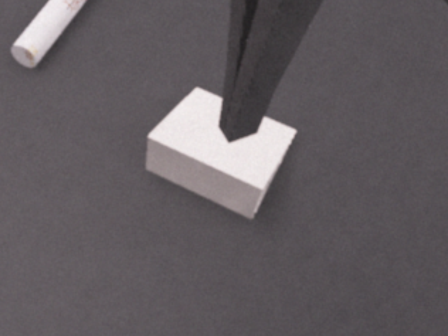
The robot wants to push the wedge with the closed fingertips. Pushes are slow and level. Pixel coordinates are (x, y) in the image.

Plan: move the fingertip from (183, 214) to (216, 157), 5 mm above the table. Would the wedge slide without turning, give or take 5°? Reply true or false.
true

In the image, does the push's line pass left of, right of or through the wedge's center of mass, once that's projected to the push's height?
Through it

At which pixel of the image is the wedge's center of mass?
(218, 151)
